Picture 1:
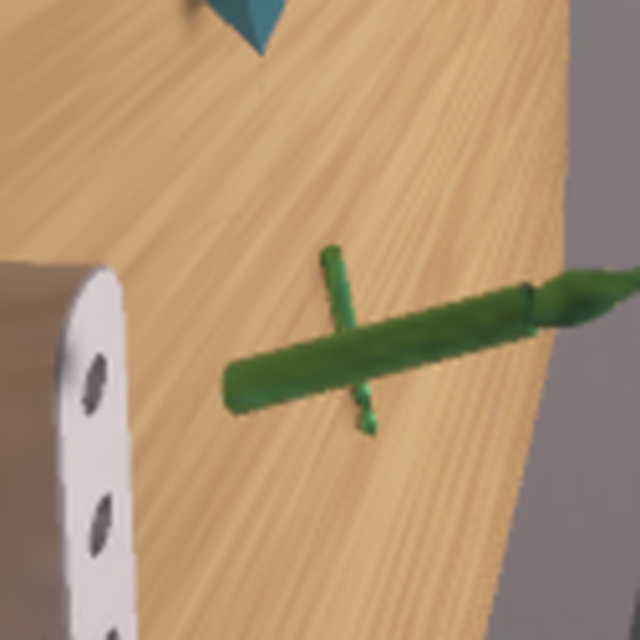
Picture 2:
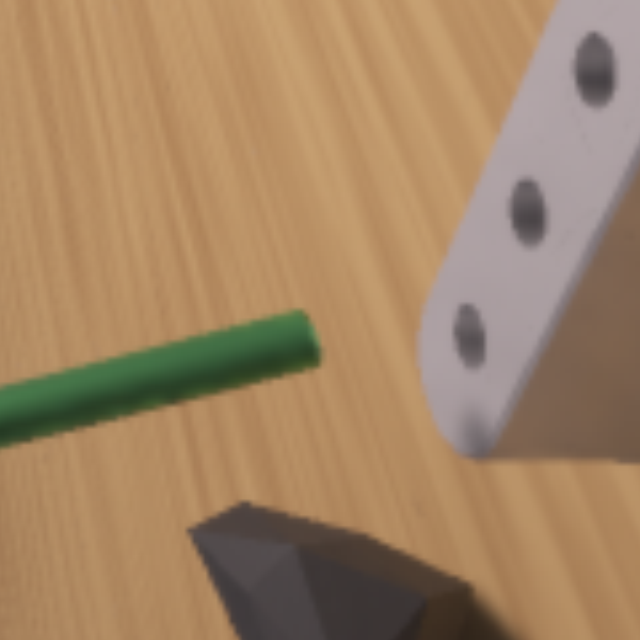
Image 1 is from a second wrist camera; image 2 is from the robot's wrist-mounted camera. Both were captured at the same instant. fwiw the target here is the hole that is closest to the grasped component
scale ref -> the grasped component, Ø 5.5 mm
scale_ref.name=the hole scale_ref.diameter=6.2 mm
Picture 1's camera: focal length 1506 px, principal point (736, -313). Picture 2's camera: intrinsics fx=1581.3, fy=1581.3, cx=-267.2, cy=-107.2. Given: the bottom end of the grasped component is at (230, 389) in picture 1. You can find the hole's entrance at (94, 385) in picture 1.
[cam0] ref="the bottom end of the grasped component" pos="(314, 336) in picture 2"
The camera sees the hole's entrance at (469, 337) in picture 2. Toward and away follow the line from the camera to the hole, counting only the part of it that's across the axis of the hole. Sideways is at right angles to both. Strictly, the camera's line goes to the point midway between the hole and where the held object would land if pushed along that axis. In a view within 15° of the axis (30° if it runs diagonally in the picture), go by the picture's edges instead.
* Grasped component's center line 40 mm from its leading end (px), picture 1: (581, 295)
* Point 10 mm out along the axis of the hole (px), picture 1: (188, 387)
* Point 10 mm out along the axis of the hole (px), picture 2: (363, 335)
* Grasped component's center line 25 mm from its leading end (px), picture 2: (52, 404)
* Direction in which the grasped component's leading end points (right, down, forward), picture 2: [0.95, -0.29, -0.13]
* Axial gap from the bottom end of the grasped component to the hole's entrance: 15 mm
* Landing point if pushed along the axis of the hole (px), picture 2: (470, 339)
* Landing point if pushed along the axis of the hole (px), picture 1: (94, 385)
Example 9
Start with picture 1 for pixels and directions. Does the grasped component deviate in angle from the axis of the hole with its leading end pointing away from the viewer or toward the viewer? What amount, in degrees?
Away, 15°
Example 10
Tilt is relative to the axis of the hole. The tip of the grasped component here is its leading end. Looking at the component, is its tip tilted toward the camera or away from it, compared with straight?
away
